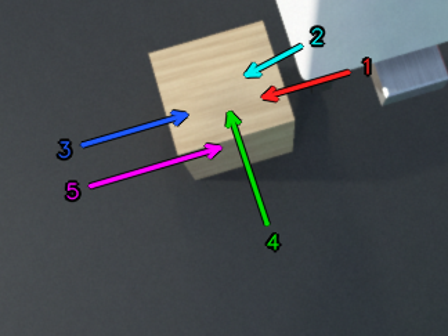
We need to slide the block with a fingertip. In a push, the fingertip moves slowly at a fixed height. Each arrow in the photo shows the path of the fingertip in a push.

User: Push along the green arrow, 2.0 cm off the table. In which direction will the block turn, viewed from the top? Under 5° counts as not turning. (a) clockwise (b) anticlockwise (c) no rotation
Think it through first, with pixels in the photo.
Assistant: The push goes from (267, 224) to (229, 113).
In the photo, it goes mostly up.
The center of mass is at (226, 106).
The push's line passes through the center of mass.
Pushing up, through the center of mass, slides it with almost no turn.
Answer: c
